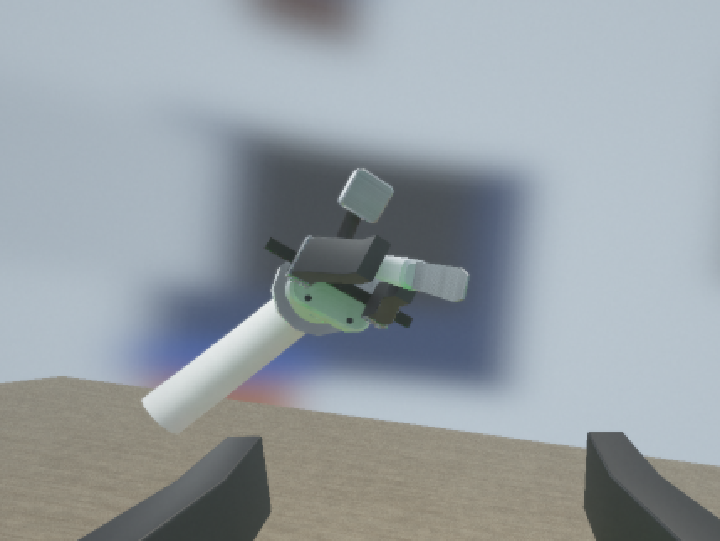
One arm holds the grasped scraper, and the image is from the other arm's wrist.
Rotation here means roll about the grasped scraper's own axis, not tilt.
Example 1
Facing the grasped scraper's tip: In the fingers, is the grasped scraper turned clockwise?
no
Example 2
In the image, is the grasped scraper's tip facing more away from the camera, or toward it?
toward
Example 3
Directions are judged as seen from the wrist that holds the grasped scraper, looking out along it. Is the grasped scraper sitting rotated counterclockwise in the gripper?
no
